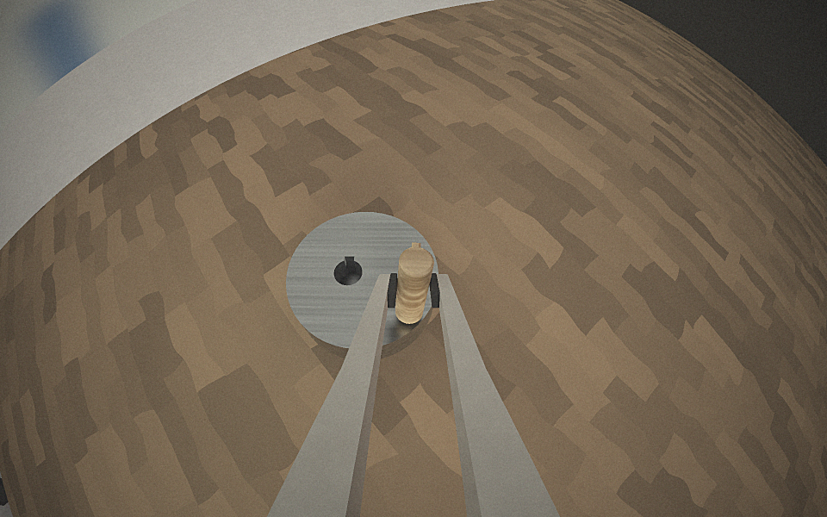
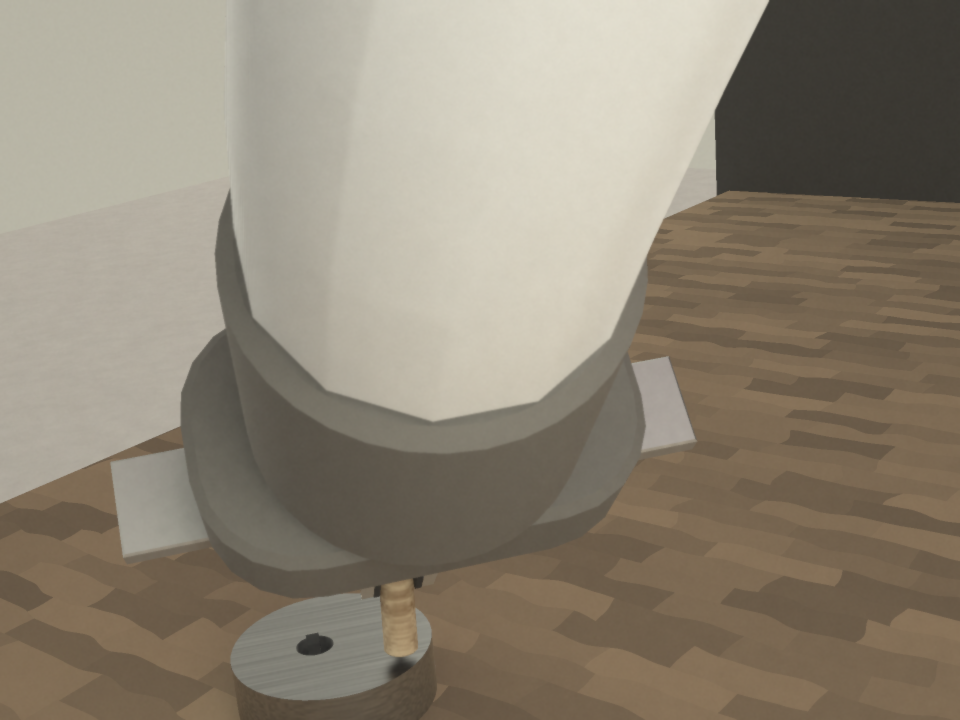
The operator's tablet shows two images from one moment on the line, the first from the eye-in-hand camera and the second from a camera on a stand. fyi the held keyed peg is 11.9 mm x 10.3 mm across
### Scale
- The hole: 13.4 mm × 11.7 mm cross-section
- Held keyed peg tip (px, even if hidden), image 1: [409, 312]
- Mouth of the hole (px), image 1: [348, 272]
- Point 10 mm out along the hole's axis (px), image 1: [344, 260]
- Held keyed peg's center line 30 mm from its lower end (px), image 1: [415, 267]
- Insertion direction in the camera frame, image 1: [-0.03, 0.50, 0.86]
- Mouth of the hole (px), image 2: [314, 645]
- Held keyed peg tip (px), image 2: [401, 650]
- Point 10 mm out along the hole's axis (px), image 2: [310, 617]
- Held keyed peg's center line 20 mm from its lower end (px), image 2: [396, 588]
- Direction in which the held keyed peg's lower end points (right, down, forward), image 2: [0.06, 0.97, 0.22]
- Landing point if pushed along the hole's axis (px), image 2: [402, 659]
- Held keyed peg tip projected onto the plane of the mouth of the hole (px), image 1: [408, 314]

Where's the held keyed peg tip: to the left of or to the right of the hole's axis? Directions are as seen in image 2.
Right

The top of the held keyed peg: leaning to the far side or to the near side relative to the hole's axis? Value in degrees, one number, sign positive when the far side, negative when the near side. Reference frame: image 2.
5

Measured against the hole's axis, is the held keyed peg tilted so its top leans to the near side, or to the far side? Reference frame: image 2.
Far side

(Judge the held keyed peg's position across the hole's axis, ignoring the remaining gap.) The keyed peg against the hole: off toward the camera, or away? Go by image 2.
toward the camera

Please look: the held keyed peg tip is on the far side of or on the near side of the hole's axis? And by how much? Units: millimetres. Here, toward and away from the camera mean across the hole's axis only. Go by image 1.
Near side, 21.8 mm

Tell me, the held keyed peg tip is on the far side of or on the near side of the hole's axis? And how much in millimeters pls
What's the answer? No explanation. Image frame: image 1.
Near side, 21.8 mm
